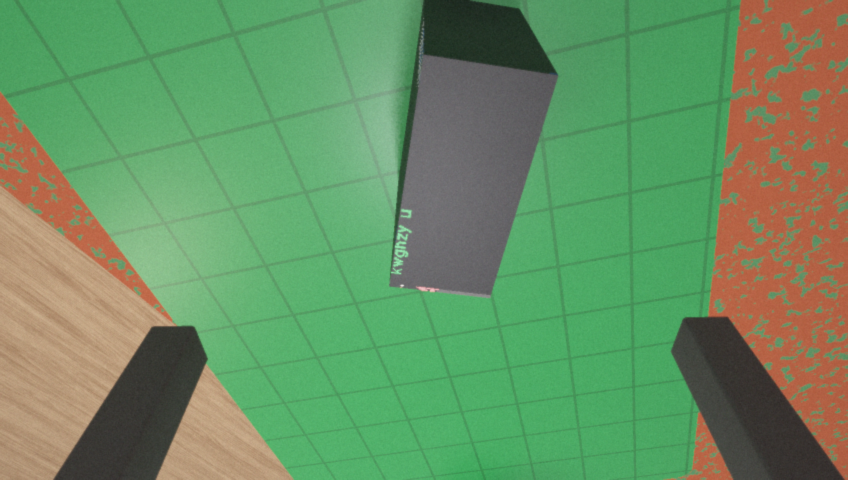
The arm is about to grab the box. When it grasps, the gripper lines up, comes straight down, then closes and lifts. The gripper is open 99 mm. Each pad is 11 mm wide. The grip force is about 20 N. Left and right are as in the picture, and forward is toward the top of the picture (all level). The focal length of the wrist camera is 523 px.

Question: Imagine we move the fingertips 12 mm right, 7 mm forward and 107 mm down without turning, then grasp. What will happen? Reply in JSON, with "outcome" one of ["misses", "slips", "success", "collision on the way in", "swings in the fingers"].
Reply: {"outcome": "success"}

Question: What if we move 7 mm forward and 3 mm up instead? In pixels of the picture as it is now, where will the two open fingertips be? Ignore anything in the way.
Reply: [185, 333] and [690, 325]

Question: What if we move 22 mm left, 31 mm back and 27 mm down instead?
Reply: [186, 345] and [532, 340]

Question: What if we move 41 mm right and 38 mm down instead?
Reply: [401, 237] and [774, 229]
